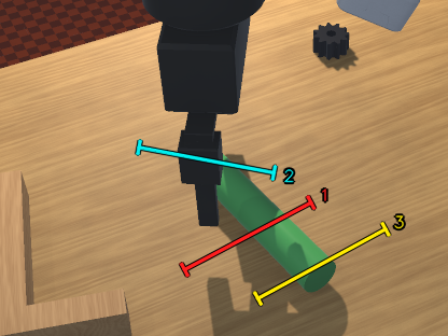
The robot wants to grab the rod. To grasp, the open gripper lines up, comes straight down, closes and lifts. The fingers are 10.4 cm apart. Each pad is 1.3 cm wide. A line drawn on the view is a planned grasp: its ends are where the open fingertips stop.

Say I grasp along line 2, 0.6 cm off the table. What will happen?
A finger catches its edge, and pushes it aside.
